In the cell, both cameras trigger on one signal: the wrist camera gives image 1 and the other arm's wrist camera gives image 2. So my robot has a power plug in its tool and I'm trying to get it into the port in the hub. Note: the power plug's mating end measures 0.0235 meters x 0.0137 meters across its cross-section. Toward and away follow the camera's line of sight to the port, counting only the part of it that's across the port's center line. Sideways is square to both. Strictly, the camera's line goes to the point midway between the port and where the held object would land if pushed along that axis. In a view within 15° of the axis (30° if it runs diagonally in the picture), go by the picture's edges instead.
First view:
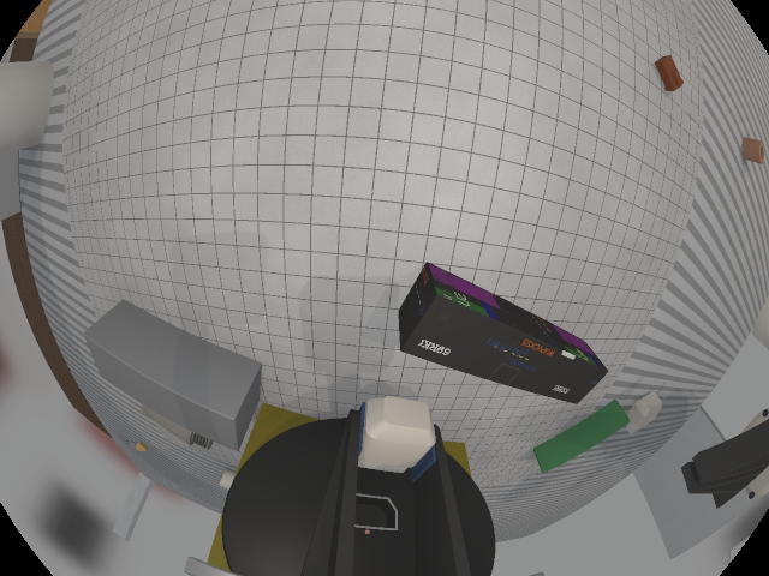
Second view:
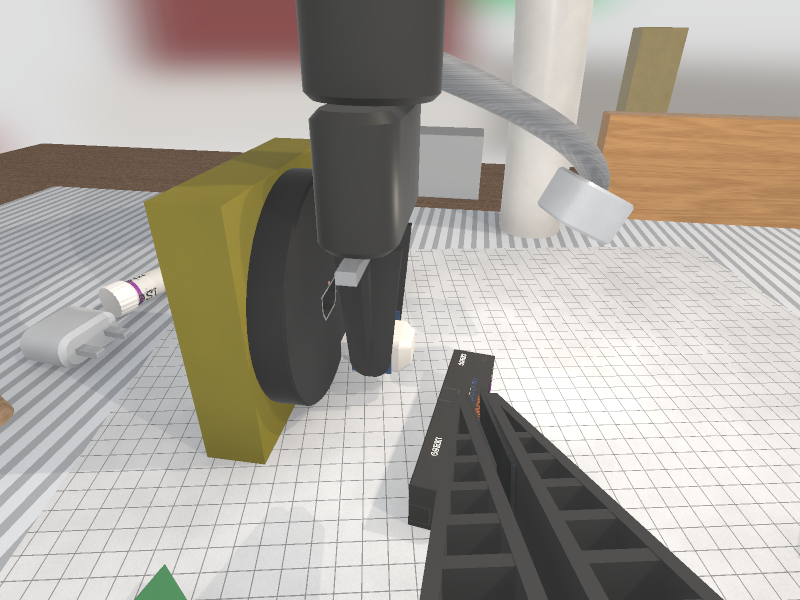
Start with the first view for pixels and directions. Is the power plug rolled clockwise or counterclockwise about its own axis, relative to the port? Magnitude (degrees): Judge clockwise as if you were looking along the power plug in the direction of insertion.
0°
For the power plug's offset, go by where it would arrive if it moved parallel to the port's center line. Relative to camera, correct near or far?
Near
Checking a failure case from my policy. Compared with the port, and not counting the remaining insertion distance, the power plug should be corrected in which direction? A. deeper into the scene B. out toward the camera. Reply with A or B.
B
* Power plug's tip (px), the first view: (377, 457)
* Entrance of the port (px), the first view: (368, 511)
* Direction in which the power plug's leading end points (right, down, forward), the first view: [-0.30, 0.85, 0.42]
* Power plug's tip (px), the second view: (346, 340)
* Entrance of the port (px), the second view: (329, 299)
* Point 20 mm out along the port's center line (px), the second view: (366, 302)
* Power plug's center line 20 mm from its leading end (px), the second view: (381, 344)
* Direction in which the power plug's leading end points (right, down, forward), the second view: [-0.99, -0.08, 0.12]
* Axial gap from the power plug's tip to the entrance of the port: 8.5 mm
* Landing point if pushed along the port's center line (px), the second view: (331, 339)
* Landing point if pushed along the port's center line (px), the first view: (372, 464)
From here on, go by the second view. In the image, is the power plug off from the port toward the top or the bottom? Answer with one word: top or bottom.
bottom
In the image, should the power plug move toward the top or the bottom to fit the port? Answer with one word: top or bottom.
top
